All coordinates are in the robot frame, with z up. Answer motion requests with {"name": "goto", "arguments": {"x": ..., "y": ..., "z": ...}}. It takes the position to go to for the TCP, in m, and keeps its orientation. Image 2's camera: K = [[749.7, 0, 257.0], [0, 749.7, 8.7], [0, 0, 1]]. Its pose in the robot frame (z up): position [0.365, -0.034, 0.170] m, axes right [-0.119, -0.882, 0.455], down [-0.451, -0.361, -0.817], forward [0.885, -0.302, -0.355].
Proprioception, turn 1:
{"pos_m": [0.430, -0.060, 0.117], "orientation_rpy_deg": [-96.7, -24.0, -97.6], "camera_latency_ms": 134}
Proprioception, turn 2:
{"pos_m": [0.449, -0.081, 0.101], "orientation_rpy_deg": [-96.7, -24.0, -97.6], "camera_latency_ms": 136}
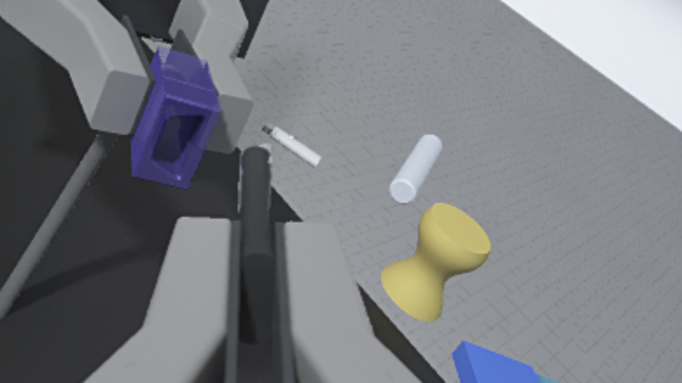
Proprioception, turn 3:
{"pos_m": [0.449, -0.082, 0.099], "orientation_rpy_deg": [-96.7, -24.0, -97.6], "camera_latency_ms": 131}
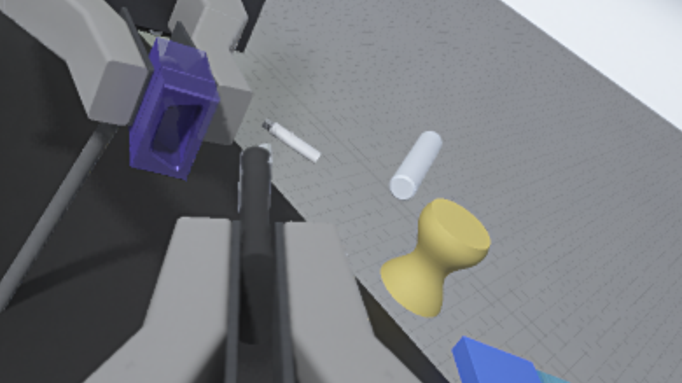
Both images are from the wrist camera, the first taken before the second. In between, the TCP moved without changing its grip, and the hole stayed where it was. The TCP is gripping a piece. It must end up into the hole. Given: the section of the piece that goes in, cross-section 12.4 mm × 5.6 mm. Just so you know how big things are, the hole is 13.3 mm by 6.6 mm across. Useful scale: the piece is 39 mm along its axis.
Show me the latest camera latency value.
131 ms
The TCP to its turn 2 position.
{"name": "goto", "arguments": {"x": 0.449, "y": -0.081, "z": 0.101}}
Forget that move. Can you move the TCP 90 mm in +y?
{"name": "goto", "arguments": {"x": 0.449, "y": 0.008, "z": 0.099}}
